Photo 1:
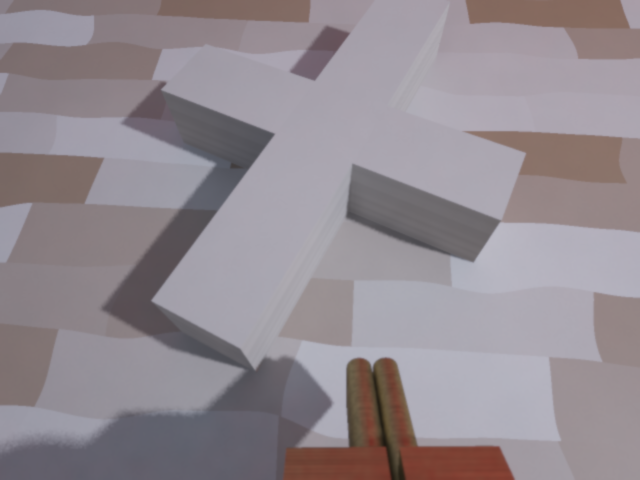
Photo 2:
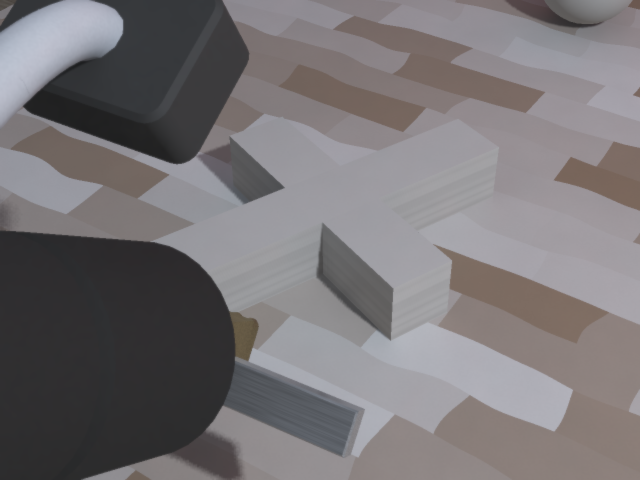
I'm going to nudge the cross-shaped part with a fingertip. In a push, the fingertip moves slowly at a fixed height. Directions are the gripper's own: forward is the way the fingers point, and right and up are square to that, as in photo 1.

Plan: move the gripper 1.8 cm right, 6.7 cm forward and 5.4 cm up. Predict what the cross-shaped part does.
It slides, and turns counterclockwise by about 25° (seen from above).

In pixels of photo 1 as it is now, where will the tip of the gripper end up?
(407, 115)

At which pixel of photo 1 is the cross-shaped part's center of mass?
(332, 147)
